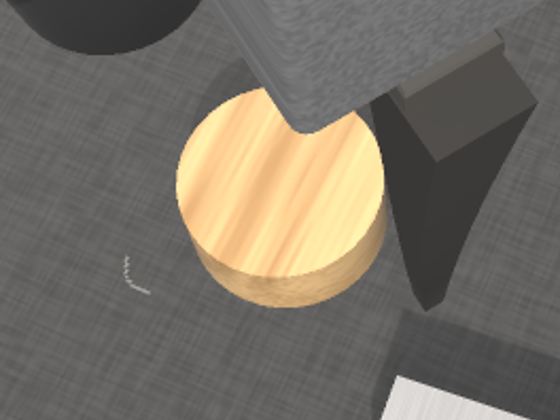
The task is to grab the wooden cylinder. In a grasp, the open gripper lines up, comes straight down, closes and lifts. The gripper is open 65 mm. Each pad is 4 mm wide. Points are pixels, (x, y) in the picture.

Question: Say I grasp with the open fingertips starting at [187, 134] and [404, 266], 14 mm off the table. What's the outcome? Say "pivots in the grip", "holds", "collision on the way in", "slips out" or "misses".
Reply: holds
